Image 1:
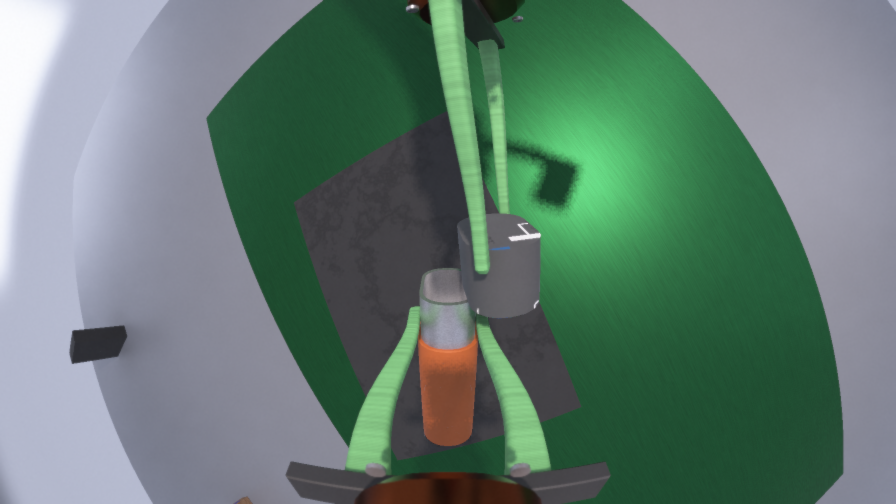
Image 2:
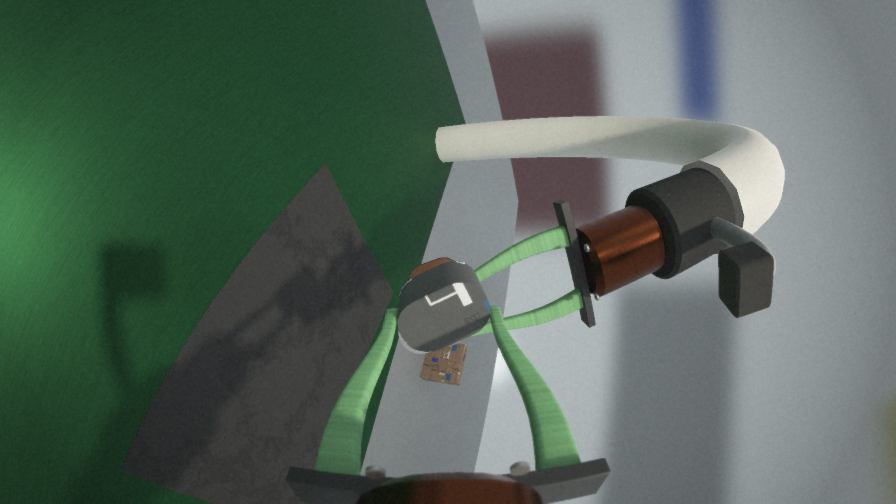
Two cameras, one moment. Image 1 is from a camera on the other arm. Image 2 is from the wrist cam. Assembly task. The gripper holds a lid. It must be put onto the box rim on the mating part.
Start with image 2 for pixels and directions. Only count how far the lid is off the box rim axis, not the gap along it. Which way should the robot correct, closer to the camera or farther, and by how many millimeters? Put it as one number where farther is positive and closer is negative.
+26.6 mm

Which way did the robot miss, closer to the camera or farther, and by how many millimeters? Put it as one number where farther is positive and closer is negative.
-26.6 mm

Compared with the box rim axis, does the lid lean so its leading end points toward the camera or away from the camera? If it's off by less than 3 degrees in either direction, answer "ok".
Toward

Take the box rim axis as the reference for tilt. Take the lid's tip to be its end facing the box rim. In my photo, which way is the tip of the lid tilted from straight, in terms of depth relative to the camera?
Toward the camera

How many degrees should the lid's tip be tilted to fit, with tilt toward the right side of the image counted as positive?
4°

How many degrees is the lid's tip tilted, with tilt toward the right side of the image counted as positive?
-4°

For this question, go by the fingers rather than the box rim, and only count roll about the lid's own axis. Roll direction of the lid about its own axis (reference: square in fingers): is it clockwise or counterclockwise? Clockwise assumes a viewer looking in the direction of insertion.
Counterclockwise

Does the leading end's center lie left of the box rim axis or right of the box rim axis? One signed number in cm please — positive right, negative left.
0.35

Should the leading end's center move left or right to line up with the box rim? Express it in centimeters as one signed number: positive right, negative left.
-0.35

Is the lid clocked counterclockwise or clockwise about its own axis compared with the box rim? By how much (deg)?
Counterclockwise, 6 degrees

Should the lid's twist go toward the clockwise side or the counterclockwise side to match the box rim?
clockwise
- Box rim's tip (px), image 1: (447, 284)
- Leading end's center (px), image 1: (498, 290)
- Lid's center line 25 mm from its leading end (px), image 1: (496, 239)
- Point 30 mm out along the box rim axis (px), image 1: (447, 225)
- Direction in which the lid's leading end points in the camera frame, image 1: [0.10, 0.92, 0.38]
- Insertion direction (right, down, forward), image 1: [0.00, 0.94, 0.34]
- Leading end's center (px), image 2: (439, 292)
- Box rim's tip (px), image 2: (432, 331)
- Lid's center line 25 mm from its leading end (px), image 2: (443, 314)
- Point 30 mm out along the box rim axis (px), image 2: (431, 357)
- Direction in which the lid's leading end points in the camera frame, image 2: [-0.10, -0.33, 0.94]
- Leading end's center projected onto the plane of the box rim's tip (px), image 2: (439, 290)
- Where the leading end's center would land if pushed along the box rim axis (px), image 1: (498, 296)
